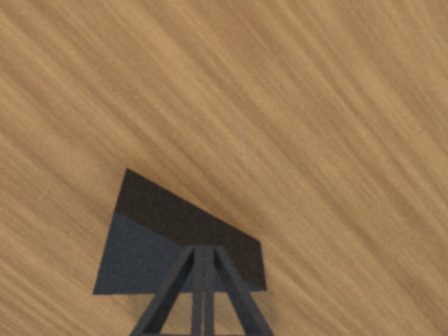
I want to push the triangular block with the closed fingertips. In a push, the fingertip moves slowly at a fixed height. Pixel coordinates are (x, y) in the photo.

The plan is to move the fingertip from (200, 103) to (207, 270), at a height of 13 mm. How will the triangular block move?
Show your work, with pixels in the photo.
In the photo, it goes mostly down.
The center of mass is at (162, 241). Projected to the push's height, it's at (161, 246).
The push's line passes right of the center of mass.
Pushing down, right of the center of mass, turns it clockwise.
Answer: It slides, and turns clockwise by about 35° (seen from above).
